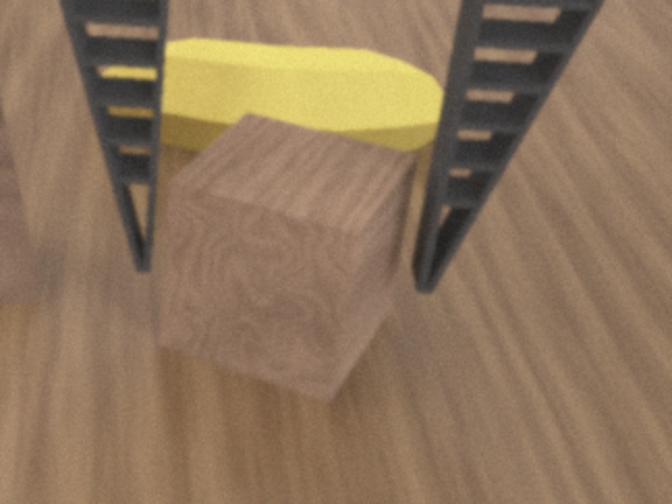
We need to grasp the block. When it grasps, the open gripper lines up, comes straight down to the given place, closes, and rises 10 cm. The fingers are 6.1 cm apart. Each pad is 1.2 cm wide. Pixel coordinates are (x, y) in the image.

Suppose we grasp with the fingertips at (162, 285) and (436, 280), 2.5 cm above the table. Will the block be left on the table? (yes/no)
yes
